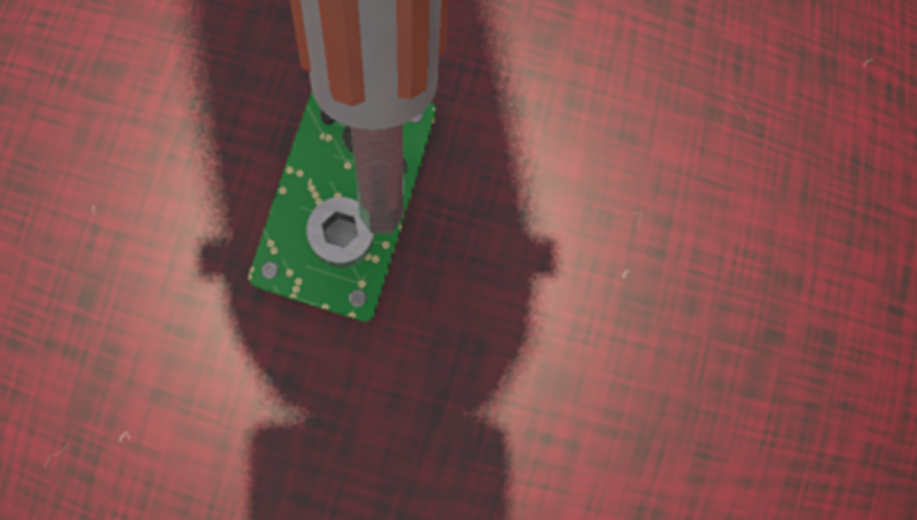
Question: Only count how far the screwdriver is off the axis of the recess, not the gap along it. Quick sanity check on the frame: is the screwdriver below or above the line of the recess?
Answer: Below

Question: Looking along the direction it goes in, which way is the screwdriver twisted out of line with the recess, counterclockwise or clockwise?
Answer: It's twisted 17.5° counterclockwise out of line.

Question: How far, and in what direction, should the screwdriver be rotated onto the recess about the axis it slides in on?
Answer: 17.5 degrees clockwise

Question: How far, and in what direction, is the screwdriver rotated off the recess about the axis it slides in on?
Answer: 17.5 degrees counterclockwise

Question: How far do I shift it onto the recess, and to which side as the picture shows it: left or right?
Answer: 10.8 mm to the left

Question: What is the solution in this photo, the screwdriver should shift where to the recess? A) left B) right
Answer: A

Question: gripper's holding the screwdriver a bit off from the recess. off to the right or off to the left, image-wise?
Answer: to the right

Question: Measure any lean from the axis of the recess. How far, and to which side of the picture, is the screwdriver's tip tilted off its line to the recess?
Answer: 1.7° to the right

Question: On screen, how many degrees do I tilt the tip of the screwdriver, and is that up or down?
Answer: 19.6°, up

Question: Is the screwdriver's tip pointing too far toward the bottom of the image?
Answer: Yes

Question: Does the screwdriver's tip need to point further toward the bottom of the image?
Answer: No
